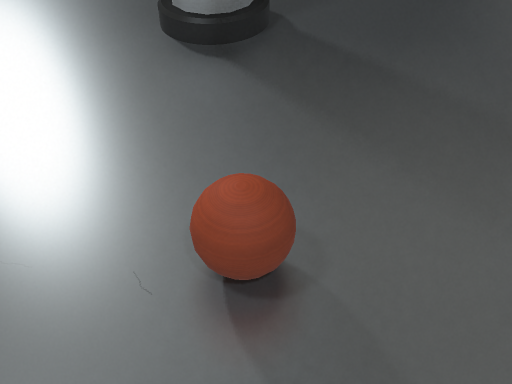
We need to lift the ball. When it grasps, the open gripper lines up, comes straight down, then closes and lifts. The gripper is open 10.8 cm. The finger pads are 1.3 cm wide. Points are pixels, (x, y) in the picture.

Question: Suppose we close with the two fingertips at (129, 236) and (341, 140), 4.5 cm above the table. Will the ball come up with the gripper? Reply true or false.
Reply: false
